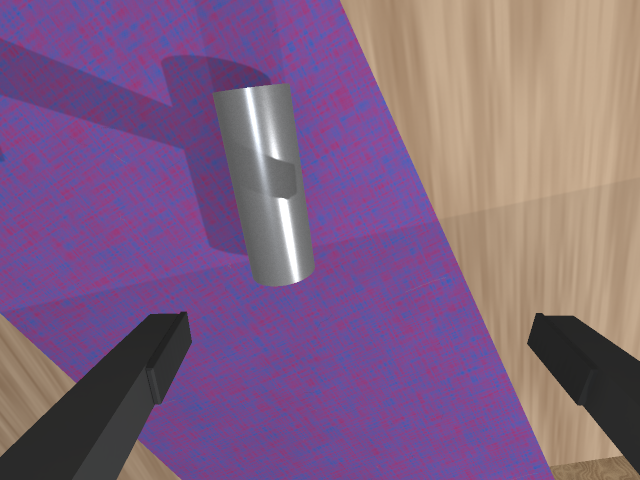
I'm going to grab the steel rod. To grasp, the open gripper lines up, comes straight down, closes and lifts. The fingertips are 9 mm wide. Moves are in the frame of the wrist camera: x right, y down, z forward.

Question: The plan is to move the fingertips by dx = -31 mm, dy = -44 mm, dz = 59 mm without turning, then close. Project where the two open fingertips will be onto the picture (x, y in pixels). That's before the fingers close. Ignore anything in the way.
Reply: (167, 179) and (365, 180)

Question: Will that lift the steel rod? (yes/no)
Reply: yes

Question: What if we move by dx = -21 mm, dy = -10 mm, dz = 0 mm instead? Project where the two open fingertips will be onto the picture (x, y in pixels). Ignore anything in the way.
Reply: (98, 284) and (439, 286)

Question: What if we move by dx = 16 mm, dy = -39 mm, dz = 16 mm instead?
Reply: (267, 169) and (552, 171)
